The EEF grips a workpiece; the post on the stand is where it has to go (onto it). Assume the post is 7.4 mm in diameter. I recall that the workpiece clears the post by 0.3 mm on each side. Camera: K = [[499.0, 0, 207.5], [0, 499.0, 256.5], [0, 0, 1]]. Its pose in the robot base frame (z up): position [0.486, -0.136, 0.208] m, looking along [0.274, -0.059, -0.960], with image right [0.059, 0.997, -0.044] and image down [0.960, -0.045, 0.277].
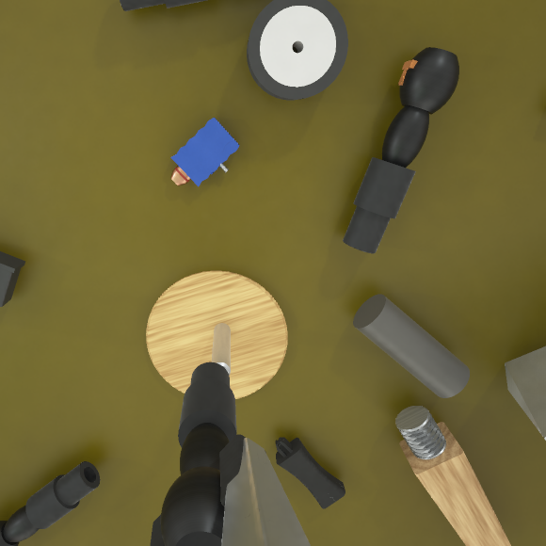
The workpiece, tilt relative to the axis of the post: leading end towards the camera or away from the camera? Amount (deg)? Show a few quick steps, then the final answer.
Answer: Leading end at (210, 379)
50 mm back along its center line: (205, 469)
If it were straight, that would be at (202, 477)
The difference has a component of 7.3 px towards the camera
At about 3.2 px/mm, that's 7.3 / 3.2 = 2.3 mm
Its rear end leans asin(2.3 / 50) = 3° that way, so its leading end points away from the camera
Answer: 3° away

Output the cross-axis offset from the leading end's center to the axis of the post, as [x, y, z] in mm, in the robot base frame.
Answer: [1.4, 3.4, 0.0]

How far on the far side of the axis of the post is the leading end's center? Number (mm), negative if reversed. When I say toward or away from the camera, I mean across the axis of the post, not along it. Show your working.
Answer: Leading end at (210, 379), post at (220, 372)
Gap along the axis ≈ 7.4 mm
Pushed straight on, it lands at (211, 369)
Its miss has a component of 2.5 px towards the camera
Scale that way ≈ 2.4 px/mm
Offset = 2.5 / 2.4 = 1.0 mm
Answer: -1.0

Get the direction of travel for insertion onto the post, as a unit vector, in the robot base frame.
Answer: [0.00, 0.00, -1.00]

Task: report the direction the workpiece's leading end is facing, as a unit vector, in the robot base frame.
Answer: [0.04, -0.02, -1.00]
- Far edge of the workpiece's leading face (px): (209, 396)
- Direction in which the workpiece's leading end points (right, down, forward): [0.03, -0.23, 0.97]
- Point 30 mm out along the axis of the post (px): (218, 419)
